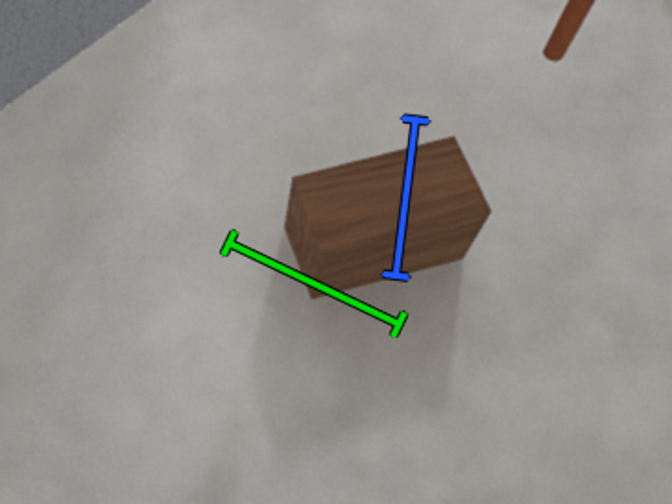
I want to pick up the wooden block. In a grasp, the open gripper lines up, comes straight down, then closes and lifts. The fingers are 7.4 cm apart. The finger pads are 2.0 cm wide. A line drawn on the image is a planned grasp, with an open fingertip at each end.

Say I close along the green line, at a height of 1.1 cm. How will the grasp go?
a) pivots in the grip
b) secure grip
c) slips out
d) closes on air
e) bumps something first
c
